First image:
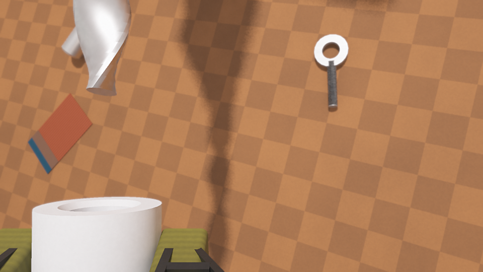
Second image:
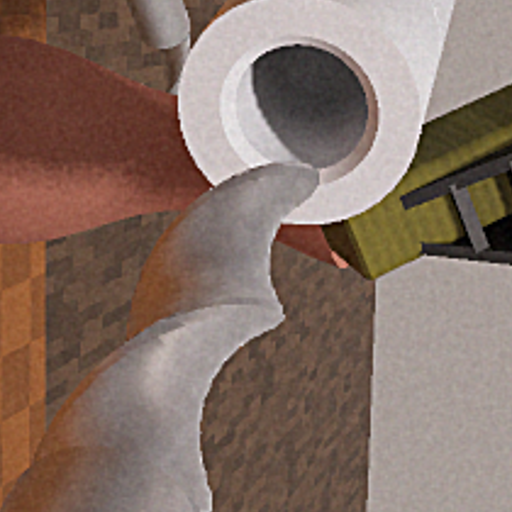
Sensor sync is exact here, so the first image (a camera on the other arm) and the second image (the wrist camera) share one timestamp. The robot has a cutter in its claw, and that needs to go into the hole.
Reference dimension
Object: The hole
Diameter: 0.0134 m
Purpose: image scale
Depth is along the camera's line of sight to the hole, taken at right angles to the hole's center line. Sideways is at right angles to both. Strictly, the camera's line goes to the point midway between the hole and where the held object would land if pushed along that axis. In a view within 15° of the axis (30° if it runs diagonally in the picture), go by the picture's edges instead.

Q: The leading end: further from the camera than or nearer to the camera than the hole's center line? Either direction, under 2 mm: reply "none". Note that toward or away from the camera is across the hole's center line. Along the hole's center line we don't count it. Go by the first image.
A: none

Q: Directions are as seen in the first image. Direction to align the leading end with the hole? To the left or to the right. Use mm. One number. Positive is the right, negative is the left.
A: 0.0

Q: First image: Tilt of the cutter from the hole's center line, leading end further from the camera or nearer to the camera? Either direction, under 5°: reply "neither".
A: neither

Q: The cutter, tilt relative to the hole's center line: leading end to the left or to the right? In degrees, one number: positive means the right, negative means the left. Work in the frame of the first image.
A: 0

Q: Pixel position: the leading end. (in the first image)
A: (102, 92)

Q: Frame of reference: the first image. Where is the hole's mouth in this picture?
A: (100, 204)

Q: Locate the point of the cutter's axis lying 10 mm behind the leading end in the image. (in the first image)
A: (102, 44)

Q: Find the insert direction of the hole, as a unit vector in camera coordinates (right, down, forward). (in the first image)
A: [0.00, 1.00, -0.03]

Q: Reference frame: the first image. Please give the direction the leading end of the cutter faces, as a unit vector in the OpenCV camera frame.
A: [0.00, 1.00, -0.03]

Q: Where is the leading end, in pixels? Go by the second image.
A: (260, 194)

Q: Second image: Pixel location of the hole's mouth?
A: (299, 112)

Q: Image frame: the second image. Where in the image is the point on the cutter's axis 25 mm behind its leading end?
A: (204, 313)

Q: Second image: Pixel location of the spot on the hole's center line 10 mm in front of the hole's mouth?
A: (284, 145)

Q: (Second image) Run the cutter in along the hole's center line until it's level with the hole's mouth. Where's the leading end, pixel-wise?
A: (299, 112)

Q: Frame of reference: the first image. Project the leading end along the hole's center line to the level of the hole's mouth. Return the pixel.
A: (100, 204)
